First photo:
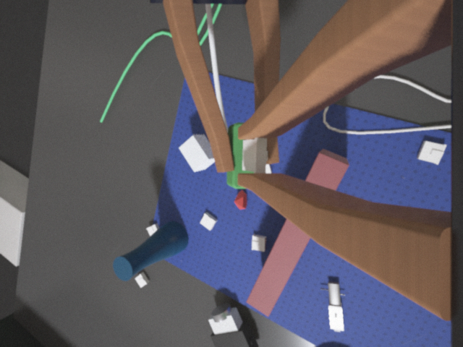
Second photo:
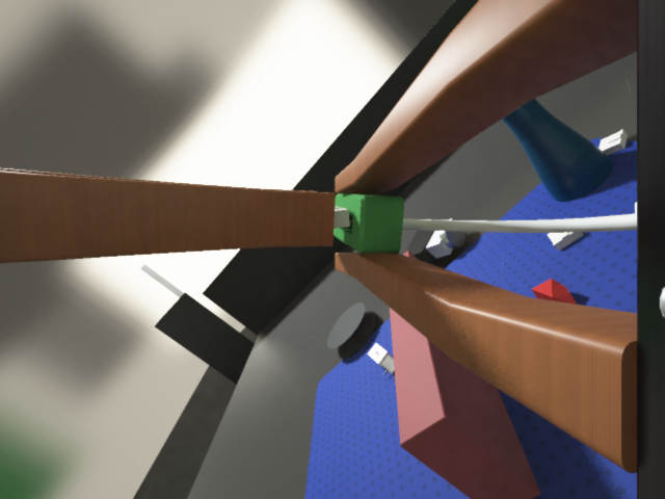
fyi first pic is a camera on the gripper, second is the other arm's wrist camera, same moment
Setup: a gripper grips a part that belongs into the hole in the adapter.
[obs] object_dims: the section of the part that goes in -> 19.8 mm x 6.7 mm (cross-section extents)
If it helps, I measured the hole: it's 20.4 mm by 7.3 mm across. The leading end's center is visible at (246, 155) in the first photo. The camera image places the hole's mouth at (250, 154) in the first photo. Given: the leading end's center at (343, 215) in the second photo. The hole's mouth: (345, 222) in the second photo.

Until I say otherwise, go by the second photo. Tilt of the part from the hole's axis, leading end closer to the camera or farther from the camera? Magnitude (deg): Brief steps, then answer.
If it were straight, the part would be seen about 76° from end-on
It's seen about 76° from end-on
Its rear end leans 76 - 76 = 0°
Final answer: 0°
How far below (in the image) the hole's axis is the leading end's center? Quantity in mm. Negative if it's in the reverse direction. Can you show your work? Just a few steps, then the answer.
Leading end at (343, 215), hole at (345, 222)
Gap along the axis ≈ 0.9 mm
Pushed straight in, it lands at (345, 215)
Its miss has a component of 6.6 px up in the image
Scale that way ≈ 2.43 px/mm
Offset = 6.6 / 2.43 = 2.7 mm
Final answer: -2.7
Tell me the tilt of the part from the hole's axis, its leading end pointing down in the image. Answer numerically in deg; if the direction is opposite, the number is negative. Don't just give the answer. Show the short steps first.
Leading end at (343, 215)
10 mm back along its center line: (319, 218)
If it were straight, that would be at (319, 214)
The difference has a component of 3.6 px down in the image
At about 2.46 px/mm, that's 3.6 / 2.46 = 1.5 mm
Its rear end leans asin(1.5 / 10) = 9° that way, so its leading end points up in the image
Final answer: -9
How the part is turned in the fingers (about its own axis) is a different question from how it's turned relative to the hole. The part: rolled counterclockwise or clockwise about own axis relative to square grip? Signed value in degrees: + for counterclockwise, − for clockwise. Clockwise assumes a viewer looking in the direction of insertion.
1
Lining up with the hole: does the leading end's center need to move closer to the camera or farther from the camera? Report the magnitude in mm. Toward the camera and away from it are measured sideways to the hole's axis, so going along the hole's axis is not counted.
0.6 mm closer
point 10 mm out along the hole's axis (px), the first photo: (255, 154)
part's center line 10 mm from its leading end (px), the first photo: (254, 155)
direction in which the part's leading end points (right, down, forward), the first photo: [-0.41, -0.08, 0.91]
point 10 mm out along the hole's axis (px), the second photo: (322, 221)
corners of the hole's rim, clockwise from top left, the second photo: (340, 211), (353, 215), (351, 234), (339, 228)
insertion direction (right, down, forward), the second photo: [0.98, 0.01, 0.22]
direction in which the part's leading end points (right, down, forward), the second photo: [0.97, -0.13, 0.20]
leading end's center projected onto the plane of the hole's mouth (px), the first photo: (246, 155)
